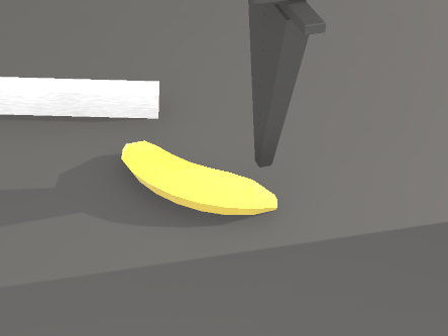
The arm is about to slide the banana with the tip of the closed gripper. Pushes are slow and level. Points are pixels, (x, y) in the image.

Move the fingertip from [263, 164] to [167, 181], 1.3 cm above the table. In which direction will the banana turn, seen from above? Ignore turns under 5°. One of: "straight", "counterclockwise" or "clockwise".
clockwise
